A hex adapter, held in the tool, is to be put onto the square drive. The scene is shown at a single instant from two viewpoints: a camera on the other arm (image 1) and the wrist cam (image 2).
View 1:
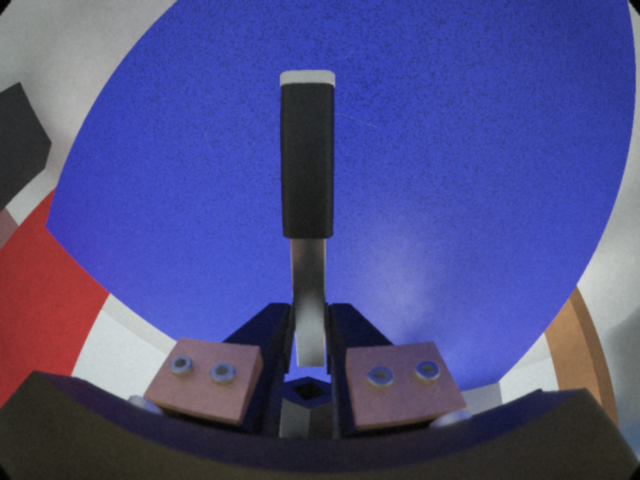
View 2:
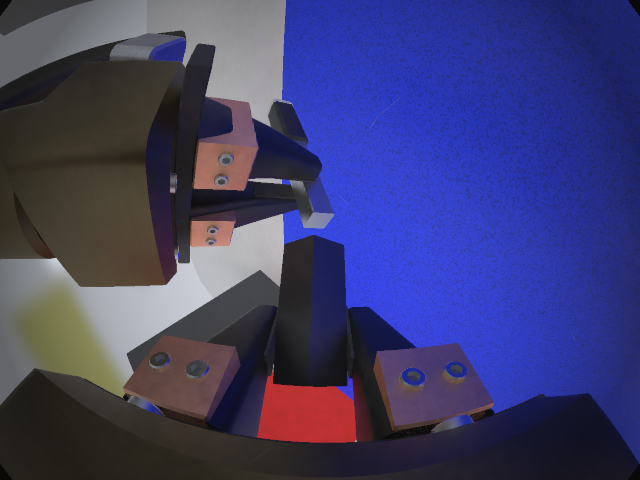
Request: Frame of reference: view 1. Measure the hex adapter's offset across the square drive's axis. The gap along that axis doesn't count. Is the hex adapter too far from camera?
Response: No
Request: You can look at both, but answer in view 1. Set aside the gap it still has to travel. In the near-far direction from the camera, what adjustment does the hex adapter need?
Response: Move it farther from the camera.
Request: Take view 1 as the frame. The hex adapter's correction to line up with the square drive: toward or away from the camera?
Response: Away
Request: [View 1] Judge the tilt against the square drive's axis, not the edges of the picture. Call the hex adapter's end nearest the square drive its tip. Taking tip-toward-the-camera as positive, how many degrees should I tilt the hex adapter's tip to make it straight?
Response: 17 degrees
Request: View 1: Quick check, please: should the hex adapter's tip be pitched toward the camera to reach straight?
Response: Yes
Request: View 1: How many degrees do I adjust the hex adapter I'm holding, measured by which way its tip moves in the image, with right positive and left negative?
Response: -5°
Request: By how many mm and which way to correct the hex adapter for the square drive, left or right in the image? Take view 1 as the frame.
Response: 1.3 mm right
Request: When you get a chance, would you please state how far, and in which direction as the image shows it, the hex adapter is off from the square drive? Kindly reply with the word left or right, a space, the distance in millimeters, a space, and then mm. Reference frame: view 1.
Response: left 1.3 mm
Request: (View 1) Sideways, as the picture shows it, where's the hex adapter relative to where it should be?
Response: Too far left
